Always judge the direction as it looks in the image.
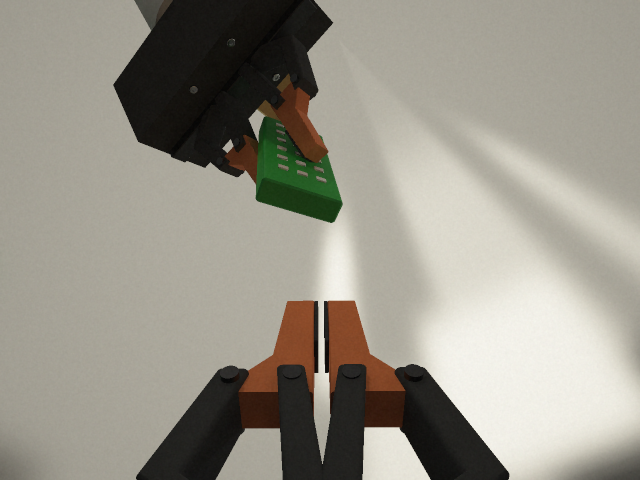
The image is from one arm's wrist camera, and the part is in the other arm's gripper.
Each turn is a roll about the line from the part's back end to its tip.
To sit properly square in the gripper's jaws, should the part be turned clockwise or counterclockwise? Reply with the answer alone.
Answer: clockwise

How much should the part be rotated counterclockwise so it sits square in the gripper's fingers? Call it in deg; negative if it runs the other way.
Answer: -23
